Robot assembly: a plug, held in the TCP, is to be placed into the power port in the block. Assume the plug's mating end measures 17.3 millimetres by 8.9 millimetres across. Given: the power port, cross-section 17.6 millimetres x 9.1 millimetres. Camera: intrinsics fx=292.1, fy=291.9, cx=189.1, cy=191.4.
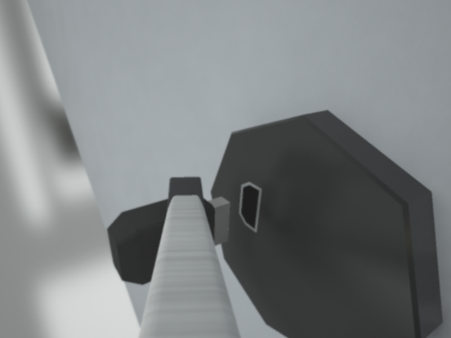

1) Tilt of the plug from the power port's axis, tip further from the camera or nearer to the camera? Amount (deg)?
0°
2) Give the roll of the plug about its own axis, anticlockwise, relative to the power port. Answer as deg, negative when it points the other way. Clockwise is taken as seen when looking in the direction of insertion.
0
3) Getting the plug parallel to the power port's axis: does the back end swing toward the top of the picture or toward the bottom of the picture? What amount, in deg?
0°
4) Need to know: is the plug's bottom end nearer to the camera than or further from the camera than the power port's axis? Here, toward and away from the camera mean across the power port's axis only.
Further
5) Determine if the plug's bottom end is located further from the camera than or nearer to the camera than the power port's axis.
Further
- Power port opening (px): [249, 205]
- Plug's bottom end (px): [222, 216]
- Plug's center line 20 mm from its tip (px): [177, 232]
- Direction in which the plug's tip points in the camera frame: [0.86, -0.25, 0.44]
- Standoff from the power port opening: 11.4 mm
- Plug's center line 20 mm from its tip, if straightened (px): [177, 232]
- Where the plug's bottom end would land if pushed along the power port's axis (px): [245, 208]
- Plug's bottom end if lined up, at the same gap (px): [226, 213]
